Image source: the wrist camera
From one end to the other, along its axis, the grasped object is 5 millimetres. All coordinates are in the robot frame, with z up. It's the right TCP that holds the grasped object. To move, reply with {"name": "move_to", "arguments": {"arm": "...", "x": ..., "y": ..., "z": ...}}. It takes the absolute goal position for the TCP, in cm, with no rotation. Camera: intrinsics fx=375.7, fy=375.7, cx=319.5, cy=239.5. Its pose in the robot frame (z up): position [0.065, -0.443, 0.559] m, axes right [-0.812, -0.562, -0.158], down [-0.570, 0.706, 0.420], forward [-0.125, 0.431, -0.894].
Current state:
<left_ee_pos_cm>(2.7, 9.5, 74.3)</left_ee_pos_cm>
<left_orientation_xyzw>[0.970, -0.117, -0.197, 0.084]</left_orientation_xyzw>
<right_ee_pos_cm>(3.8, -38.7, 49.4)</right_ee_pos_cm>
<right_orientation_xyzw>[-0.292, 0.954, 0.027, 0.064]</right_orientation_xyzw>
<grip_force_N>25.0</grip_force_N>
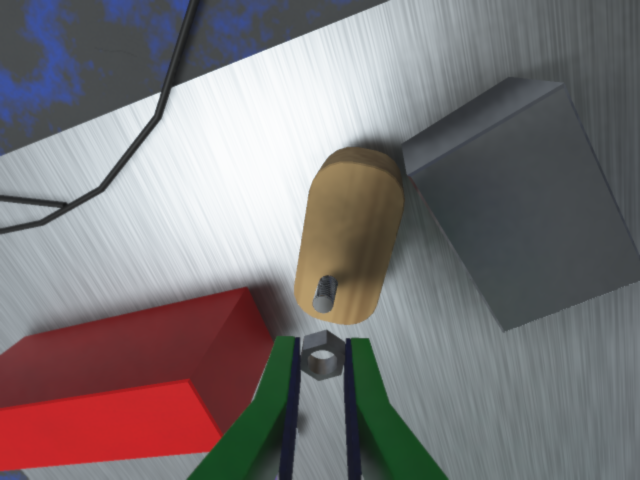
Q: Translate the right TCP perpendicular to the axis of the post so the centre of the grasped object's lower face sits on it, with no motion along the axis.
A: {"name": "move_to", "arguments": {"arm": "right", "x": 4.0, "y": -38.6, "z": 49.4}}
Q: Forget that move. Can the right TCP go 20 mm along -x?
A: {"name": "move_to", "arguments": {"arm": "right", "x": 1.8, "y": -38.7, "z": 49.4}}
